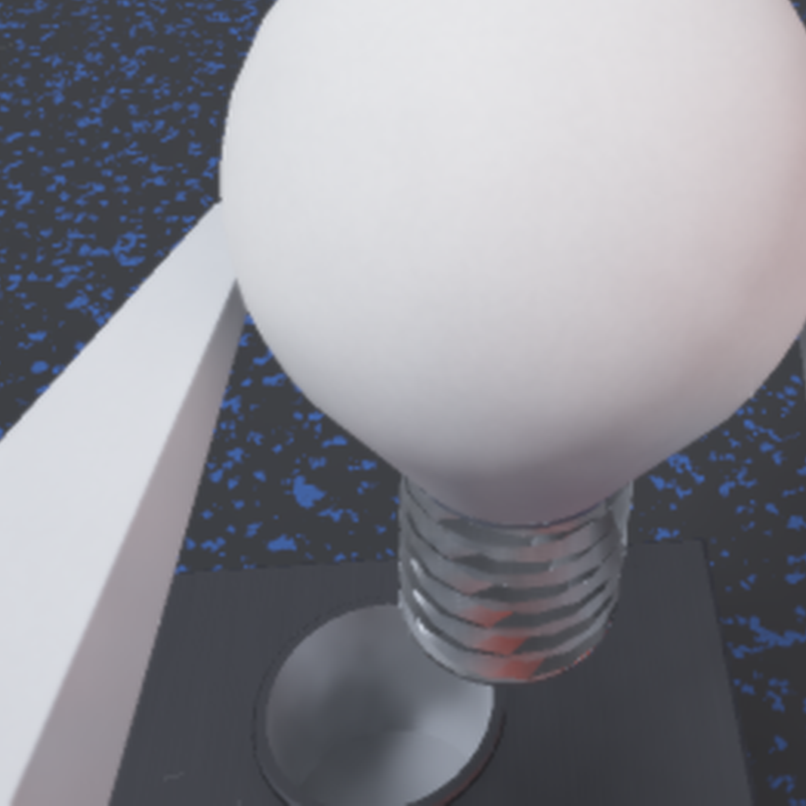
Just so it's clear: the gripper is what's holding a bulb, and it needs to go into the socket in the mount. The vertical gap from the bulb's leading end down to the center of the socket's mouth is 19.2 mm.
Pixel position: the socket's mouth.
[381, 700]

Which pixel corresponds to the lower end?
[509, 594]

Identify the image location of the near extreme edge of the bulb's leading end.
[516, 685]

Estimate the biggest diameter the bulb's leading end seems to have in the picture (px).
202 px

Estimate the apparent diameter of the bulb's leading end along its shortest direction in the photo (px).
170 px

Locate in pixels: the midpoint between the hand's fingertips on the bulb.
[532, 226]

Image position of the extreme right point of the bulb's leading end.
[609, 588]

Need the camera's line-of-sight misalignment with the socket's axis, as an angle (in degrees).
35 degrees

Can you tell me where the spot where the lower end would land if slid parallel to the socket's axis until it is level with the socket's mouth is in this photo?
[508, 700]

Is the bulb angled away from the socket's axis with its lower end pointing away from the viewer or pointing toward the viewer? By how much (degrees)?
Toward, 1 degree

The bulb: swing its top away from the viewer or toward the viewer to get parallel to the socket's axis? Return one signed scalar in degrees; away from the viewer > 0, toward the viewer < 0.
-1

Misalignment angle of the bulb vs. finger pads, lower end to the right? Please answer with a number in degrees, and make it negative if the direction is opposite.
0

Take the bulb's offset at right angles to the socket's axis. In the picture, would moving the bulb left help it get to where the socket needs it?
Yes

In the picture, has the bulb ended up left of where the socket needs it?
No

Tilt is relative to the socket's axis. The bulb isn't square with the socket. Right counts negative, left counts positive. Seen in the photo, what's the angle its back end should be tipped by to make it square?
2°
